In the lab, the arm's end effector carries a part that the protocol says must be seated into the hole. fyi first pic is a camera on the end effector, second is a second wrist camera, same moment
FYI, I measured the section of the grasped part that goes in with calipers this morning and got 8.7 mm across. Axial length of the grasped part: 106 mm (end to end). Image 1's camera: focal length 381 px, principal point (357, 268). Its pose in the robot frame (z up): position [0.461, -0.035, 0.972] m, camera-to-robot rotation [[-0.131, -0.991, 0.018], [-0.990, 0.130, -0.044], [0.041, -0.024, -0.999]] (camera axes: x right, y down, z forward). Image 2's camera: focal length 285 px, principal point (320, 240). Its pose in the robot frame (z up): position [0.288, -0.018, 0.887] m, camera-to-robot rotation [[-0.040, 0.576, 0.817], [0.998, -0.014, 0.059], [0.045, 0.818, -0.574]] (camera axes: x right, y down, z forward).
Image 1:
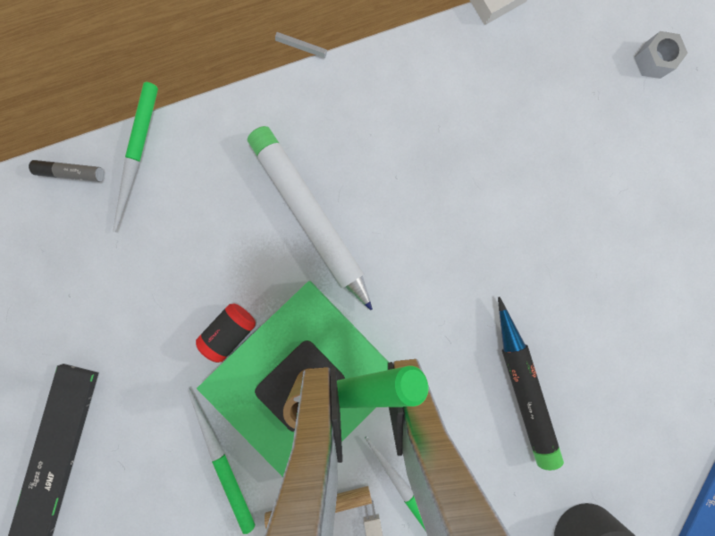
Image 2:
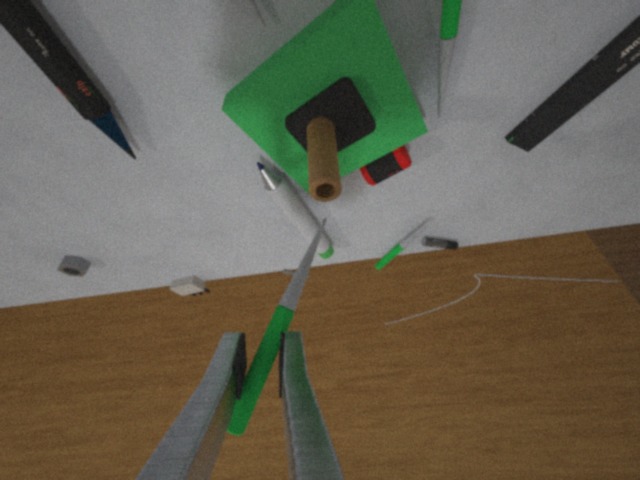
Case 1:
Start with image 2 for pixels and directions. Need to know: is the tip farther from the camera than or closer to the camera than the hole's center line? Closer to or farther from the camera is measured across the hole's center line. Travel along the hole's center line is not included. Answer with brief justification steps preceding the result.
Image 2: tip at (325, 218), hole at (325, 191)
Image 1: tip at (295, 399), hole at (300, 412)
Let g be the gap along the axis, d the offset away from image 2's camera, and s the offset to the right in image 2
s ≈ -1.0 mm
In image 2 it looks 14.5 mm out along the axis: 0.71 g + 0.7 d = 14.5
In image 1 it looks -4.8 mm out along the axis: 0.34 g - 0.81 d + 0.48 s = -4.8
Solving: g = 10.7 mm, d = 9.8 mm
Answer: farther
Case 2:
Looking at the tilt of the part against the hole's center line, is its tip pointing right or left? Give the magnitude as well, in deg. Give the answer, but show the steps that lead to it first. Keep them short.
Tip at (325, 218)
50 mm back along its center line: (287, 305)
If it were straight, that would be at (332, 306)
The difference has a component of 46.6 px left
At about 2.17 px/mm, that's 46.6 / 2.17 = 21.5 mm
Its back end leans asin(21.5 / 50) = 25° that way, so its tip points right
Answer: right, 25°
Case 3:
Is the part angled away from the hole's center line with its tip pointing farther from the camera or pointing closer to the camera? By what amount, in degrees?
closer, 13°
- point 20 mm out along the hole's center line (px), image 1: (296, 428)
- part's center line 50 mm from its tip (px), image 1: (332, 395)
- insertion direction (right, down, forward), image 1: [-0.04, 0.02, 1.00]
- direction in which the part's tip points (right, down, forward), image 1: [-0.40, 0.33, 0.85]
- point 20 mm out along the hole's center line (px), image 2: (327, 220)
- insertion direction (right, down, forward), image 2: [-0.05, -0.82, 0.57]
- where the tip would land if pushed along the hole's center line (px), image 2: (324, 203)
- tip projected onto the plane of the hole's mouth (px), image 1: (298, 392)
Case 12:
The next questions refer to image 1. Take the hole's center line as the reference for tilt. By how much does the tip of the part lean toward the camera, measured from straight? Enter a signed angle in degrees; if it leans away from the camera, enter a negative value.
-25°
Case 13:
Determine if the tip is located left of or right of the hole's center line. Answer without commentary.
left
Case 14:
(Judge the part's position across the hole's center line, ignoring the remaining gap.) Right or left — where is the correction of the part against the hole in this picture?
Right
